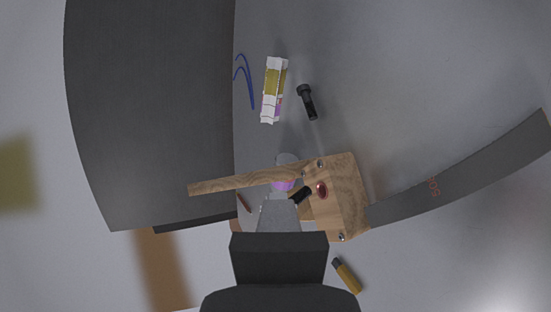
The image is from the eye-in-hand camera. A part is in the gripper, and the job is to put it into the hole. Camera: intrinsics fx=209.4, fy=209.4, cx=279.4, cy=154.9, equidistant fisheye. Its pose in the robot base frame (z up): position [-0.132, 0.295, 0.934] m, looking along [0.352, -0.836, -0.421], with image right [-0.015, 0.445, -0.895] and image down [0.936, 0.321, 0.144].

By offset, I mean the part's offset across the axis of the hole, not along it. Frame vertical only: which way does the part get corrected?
Toward the bottom
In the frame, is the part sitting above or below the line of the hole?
Above
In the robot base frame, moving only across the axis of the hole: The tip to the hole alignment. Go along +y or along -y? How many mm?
+y, 7.6 mm
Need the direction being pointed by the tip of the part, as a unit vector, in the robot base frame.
[-0.26, -0.23, -0.94]
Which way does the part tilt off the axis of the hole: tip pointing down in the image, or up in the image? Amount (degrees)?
Up, 20.2°
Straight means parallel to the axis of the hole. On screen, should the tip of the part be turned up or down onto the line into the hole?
down
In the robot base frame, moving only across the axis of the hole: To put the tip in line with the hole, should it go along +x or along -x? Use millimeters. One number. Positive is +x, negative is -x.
-1.1
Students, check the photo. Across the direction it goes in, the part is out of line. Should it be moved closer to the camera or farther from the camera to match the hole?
Closer
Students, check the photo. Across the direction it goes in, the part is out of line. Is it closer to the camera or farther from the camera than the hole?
Farther
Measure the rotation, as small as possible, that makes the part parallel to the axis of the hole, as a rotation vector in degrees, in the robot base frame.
[13, -15, 0]
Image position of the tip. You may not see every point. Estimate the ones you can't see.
(308, 190)
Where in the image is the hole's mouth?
(321, 190)
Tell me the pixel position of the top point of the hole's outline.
(319, 184)
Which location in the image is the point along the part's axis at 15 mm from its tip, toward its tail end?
(295, 200)
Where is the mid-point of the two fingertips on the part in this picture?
(278, 210)
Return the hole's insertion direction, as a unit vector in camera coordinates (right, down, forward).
[0.90, -0.14, 0.42]
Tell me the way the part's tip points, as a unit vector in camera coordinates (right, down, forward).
[0.74, -0.45, 0.49]
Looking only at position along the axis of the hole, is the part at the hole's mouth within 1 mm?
No
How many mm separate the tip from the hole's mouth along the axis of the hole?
7.9 mm
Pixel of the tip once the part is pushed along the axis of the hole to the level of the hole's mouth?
(315, 187)
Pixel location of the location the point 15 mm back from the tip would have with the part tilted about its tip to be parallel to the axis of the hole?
(292, 194)
